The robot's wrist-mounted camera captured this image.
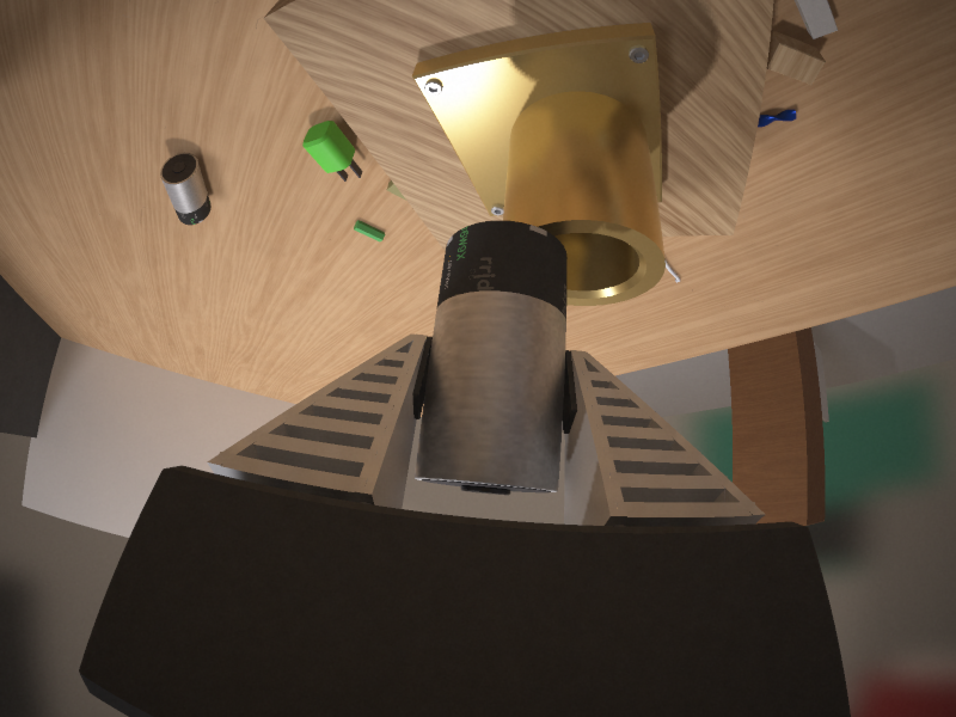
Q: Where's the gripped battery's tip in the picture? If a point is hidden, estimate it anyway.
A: (506, 255)
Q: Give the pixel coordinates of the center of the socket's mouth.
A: (582, 269)
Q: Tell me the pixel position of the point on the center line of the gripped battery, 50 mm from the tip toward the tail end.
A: (490, 440)
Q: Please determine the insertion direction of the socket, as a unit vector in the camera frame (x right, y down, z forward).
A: [0.10, -0.94, 0.31]
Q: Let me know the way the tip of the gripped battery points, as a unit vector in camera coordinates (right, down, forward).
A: [0.10, -0.94, 0.31]
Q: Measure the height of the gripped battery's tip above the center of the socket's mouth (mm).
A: 1.7 mm
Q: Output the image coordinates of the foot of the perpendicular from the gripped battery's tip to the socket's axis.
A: (582, 274)
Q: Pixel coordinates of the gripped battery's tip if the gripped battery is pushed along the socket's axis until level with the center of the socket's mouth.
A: (506, 250)
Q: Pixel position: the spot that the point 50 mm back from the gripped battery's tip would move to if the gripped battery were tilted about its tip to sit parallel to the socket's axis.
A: (489, 440)
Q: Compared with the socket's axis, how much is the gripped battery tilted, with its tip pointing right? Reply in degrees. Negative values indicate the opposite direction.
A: -0.2
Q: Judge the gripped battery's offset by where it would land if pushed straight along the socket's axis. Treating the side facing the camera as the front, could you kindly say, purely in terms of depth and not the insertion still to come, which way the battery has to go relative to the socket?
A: Toward the back
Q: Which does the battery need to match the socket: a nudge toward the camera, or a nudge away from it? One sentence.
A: It needs a nudge away from the camera.
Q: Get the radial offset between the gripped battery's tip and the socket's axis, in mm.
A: 23.2 mm
